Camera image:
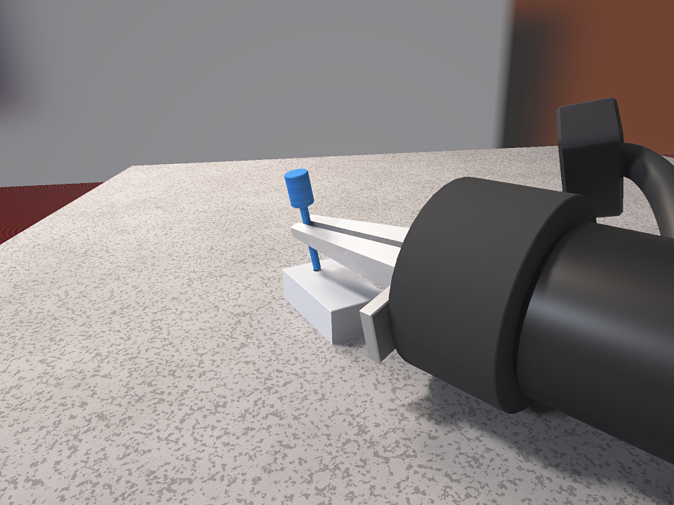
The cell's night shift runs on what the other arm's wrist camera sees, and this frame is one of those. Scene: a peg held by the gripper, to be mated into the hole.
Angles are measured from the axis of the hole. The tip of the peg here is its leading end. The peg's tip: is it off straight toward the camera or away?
Away, by 7°.

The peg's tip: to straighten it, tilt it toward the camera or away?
Toward, by 7°.

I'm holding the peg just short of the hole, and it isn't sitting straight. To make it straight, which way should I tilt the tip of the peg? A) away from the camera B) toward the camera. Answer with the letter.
B

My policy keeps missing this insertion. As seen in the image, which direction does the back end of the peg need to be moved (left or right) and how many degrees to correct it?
Right, 9 degrees

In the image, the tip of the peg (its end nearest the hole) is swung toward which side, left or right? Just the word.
right

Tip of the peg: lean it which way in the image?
Left
